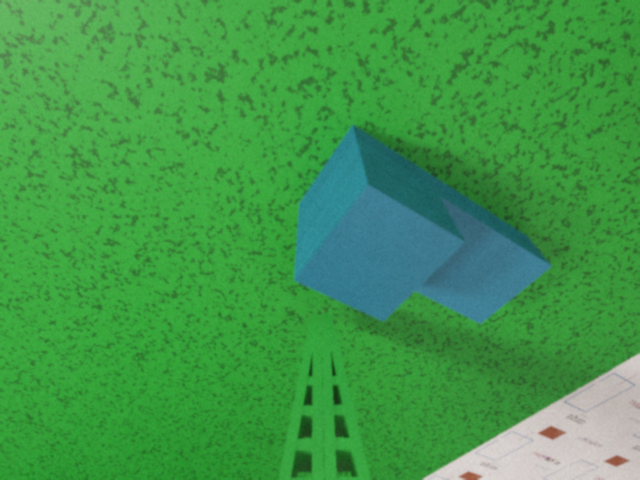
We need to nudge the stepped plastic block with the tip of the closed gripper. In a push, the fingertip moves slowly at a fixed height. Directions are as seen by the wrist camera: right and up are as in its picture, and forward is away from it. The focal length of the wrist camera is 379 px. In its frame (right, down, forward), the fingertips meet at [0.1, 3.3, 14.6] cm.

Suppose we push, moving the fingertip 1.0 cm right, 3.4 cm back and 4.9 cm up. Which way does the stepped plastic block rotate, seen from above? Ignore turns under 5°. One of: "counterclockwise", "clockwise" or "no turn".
clockwise

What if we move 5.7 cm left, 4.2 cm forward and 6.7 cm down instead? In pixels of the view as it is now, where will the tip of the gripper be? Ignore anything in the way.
[205, 441]

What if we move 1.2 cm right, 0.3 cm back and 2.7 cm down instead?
[353, 398]
